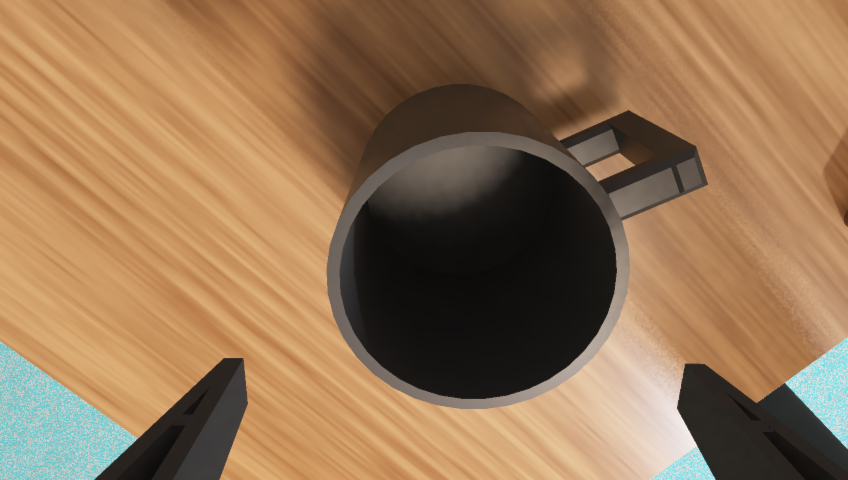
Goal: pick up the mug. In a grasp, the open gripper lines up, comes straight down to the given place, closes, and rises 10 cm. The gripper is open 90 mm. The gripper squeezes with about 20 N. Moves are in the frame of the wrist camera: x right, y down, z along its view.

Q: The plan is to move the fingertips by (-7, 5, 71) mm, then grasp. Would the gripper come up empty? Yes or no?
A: Yes

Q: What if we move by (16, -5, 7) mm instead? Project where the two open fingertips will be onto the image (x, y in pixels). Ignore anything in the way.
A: (328, 352) and (741, 356)

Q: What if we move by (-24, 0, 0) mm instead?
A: (129, 381) and (565, 386)

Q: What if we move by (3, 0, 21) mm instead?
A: (284, 361) and (659, 366)
